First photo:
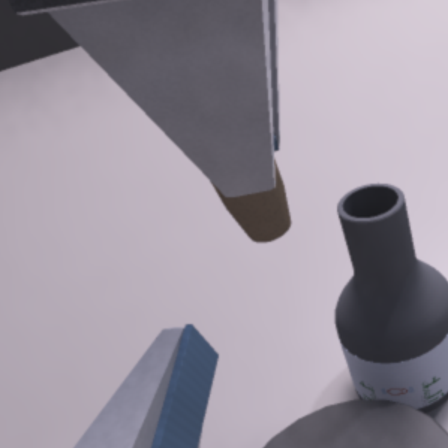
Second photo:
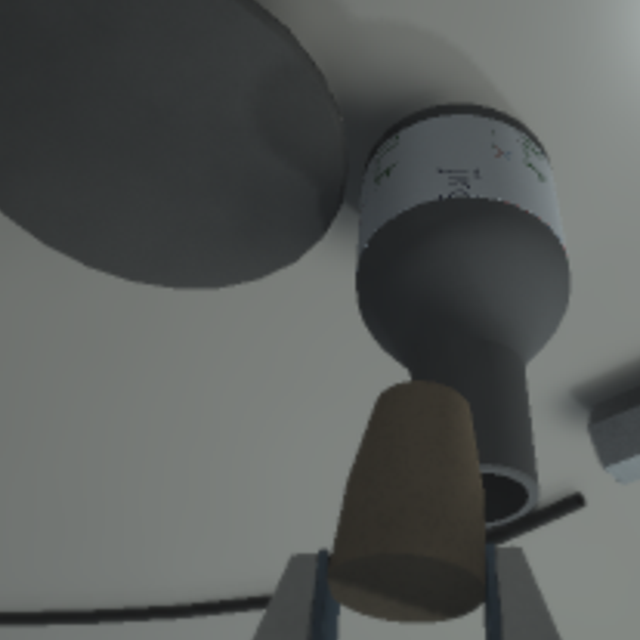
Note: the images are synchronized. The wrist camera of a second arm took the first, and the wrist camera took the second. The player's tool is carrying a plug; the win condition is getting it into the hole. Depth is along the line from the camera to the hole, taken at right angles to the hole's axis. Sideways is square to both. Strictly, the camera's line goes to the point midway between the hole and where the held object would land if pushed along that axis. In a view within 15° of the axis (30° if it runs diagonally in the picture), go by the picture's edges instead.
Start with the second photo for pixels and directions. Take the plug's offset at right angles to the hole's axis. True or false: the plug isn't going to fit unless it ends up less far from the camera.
False
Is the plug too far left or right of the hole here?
left
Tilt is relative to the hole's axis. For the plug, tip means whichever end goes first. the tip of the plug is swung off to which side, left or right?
right
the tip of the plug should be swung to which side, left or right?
left
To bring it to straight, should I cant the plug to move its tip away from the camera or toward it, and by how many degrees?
Tip toward the camera, 3°
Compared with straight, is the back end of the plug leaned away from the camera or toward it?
Toward the camera
